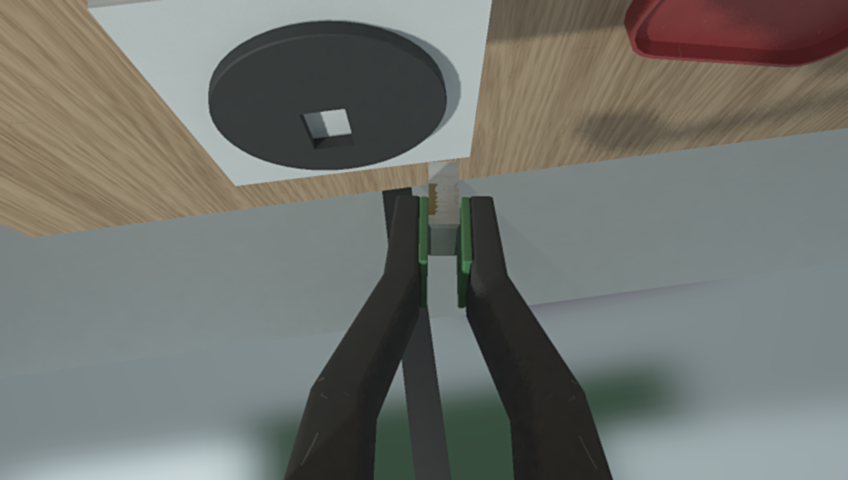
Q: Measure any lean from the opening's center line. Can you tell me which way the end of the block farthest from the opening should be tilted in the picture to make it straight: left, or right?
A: Right

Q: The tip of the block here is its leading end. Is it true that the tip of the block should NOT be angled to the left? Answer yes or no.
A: no

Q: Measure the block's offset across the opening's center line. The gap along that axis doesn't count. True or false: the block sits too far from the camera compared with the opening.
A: False

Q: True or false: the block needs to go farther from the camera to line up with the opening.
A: True

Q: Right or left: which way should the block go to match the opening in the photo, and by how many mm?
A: Left, 30.2 mm

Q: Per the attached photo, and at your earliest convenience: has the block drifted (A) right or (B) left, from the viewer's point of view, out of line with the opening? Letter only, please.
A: A

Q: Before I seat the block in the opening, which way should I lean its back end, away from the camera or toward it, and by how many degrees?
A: Away from the camera, by 13 degrees.
